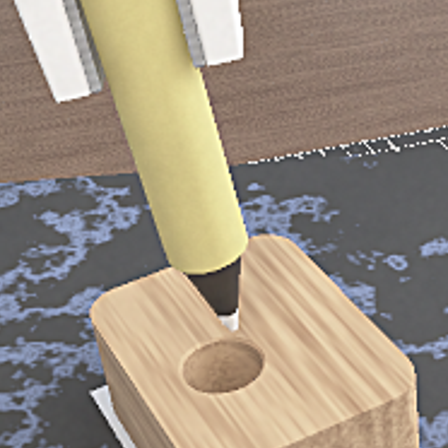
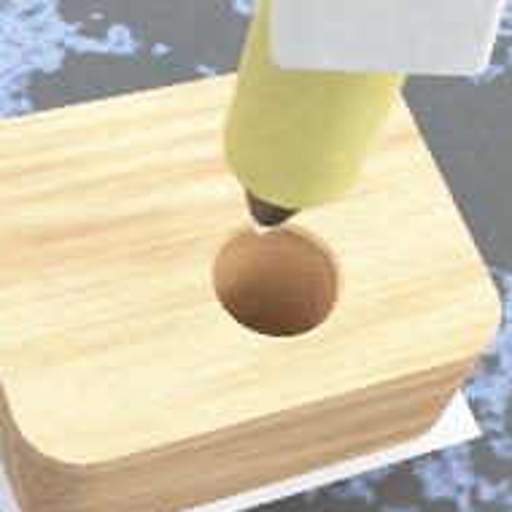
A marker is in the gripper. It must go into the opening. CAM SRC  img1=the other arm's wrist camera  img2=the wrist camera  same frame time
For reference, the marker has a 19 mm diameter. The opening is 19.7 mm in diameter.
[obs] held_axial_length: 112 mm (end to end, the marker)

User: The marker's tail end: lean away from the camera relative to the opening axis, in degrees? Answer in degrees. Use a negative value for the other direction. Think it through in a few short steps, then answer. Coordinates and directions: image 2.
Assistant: If it were straight, the marker would be seen about 34° from end-on
It's seen about 28° from end-on
Its tail end leans 34 - 28 = 6° nearer to the camera, so its leading end points further from the camera
=> -6
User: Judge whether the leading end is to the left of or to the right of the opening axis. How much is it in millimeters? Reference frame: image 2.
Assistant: 4.4 mm left
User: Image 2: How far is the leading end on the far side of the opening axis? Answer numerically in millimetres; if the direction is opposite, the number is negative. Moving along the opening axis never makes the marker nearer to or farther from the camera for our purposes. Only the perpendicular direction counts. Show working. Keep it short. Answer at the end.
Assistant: Image 2: leading end at (261, 228), opening at (276, 278)
Image 1: leading end at (232, 329), opening at (221, 364)
Let g be the gap along the axis, d the offset away from image 2's camera, and s the offset to the right in image 2
s ≈ -4.4 mm
In image 2 it looks 6.3 mm out along the axis: 0.53 g + 0.85 d + 0.02 s = 6.3
In image 1 it looks 7.8 mm out along the axis: 0.77 g - 0.19 d - 0.61 s = 7.8
Solving: g = 7.4 mm, d = 2.9 mm
=> 2.9
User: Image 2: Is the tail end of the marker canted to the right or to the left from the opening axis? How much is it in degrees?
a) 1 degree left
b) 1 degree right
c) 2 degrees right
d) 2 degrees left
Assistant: c
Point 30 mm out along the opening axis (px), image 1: (204, 264)
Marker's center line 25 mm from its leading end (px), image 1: (207, 247)
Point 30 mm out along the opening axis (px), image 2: (314, 164)
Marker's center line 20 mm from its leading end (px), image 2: (286, 163)
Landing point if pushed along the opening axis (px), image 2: (253, 254)
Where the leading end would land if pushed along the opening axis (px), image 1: (236, 352)
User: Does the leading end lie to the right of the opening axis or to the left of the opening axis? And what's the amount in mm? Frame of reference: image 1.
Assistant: 4.0 mm right
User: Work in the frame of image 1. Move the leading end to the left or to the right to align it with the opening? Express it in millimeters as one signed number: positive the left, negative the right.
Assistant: 4.0
